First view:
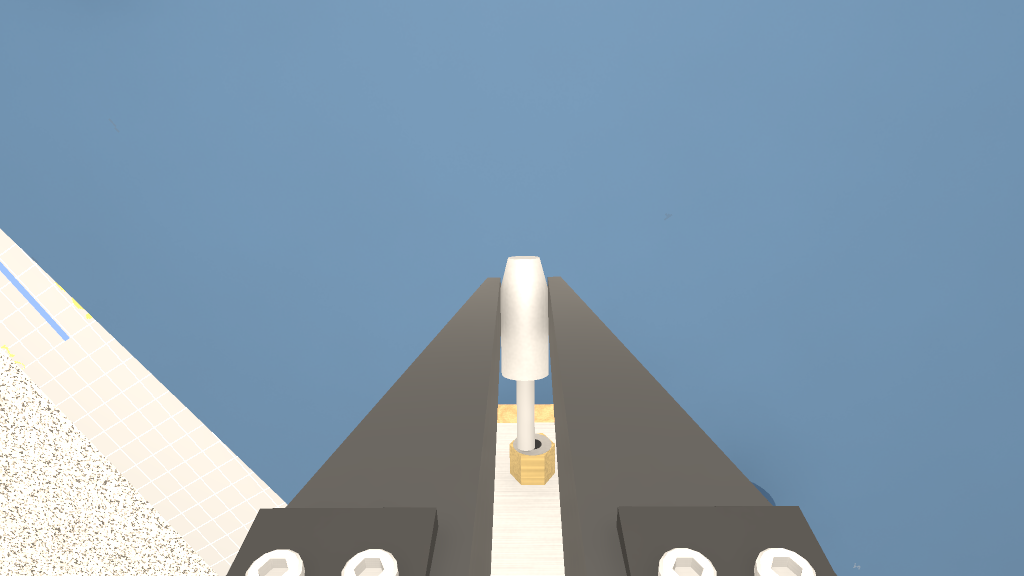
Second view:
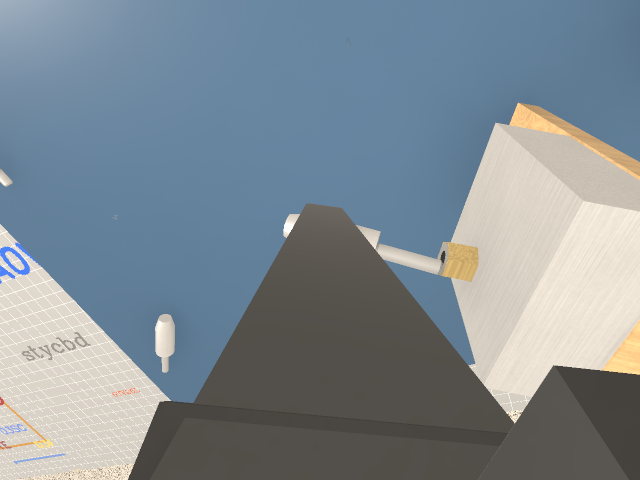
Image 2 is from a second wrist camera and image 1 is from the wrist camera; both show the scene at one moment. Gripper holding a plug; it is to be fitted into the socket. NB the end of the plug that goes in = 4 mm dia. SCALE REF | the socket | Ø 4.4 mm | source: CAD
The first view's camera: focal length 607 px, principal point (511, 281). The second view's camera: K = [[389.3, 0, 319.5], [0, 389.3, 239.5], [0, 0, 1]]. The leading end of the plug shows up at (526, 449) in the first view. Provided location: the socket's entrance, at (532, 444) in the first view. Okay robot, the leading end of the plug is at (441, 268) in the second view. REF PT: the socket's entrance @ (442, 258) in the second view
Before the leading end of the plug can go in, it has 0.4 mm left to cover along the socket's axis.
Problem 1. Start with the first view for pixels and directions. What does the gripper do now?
Swing the plug's rear end 9 deg nearer to the camera, pivoting on its leading end. Shift the plug 0.0014 m to the right and 0.0027 m further from the camera. Then guide it straight in.
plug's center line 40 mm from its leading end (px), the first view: (523, 275)
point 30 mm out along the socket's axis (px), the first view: (531, 324)
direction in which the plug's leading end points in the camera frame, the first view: [0.02, 0.99, 0.16]
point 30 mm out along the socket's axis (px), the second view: (334, 237)
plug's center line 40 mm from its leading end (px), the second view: (300, 229)
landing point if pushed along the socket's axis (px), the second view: (442, 268)
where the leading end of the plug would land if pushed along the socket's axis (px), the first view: (526, 450)
